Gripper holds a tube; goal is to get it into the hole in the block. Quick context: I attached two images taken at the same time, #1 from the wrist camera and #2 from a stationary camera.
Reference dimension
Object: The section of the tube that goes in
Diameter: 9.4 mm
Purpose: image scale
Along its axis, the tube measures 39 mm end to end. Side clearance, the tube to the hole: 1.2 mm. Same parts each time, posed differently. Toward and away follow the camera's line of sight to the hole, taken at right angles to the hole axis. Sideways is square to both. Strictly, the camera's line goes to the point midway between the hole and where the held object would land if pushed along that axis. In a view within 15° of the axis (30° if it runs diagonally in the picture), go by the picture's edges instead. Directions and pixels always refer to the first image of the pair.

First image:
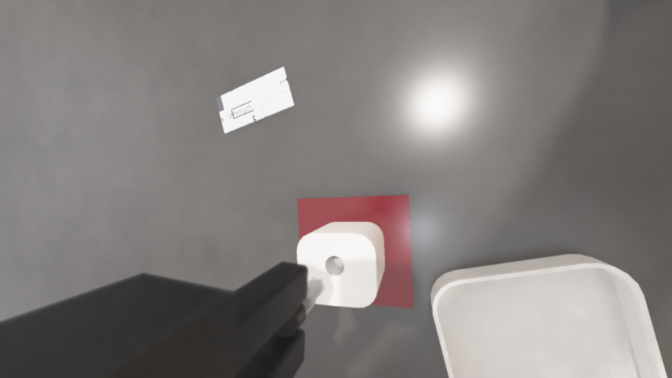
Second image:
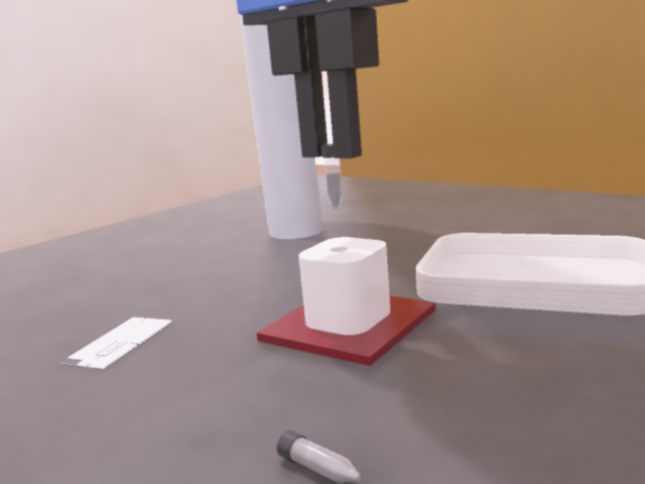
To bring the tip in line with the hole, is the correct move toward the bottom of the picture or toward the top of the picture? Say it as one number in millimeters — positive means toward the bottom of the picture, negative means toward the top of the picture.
0.0
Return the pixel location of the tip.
(320, 280)

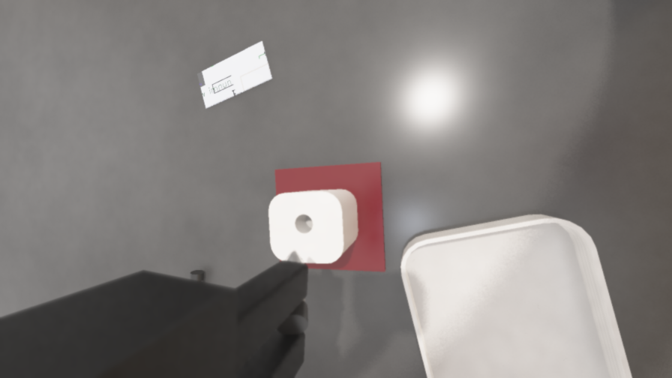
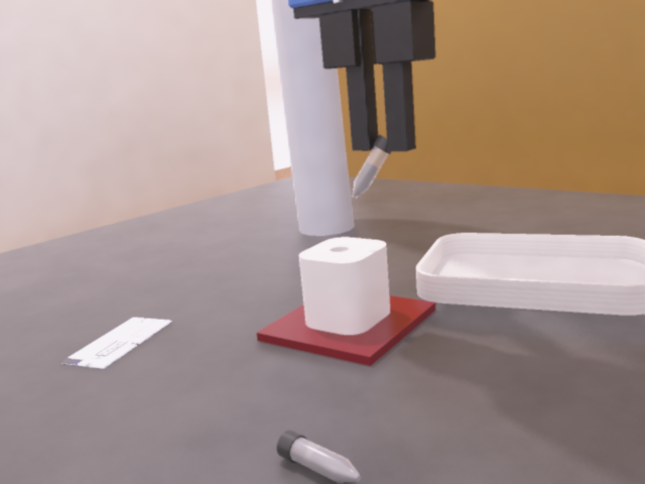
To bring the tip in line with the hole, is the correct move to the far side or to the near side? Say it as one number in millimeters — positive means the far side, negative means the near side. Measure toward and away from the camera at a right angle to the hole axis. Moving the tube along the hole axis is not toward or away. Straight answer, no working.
3.2
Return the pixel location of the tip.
(294, 251)

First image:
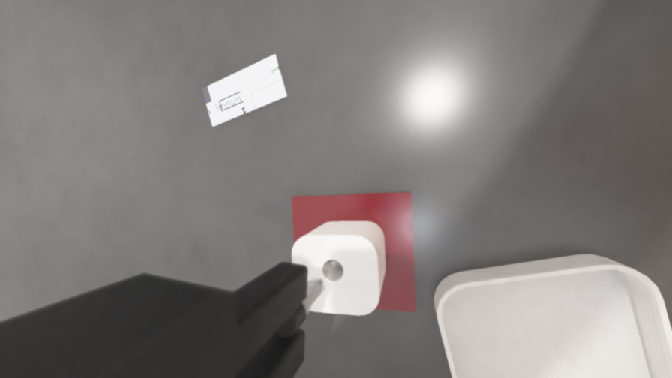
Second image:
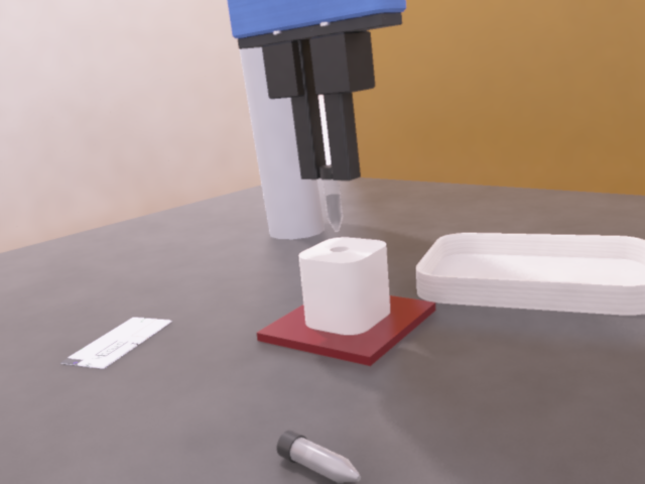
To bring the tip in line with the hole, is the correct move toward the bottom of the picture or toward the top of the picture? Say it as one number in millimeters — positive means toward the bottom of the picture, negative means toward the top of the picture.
-1.3
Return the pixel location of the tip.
(320, 280)

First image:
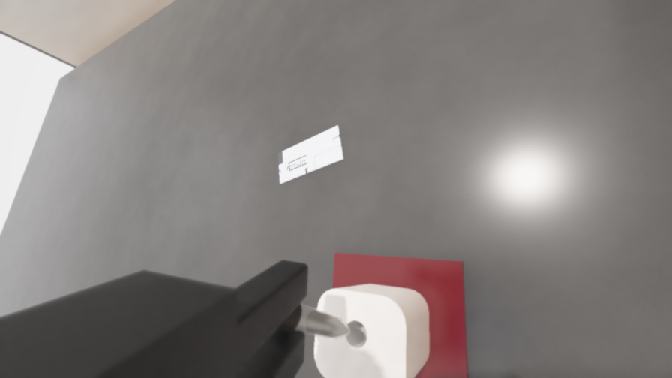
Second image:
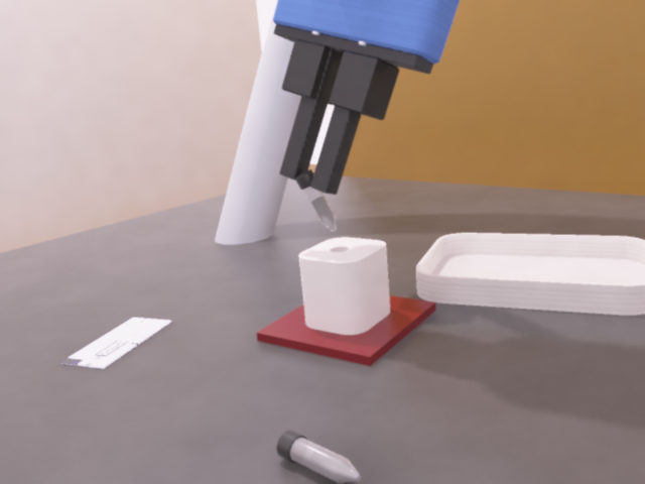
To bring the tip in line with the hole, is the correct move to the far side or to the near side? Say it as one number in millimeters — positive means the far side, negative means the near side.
3.3
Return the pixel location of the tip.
(348, 331)
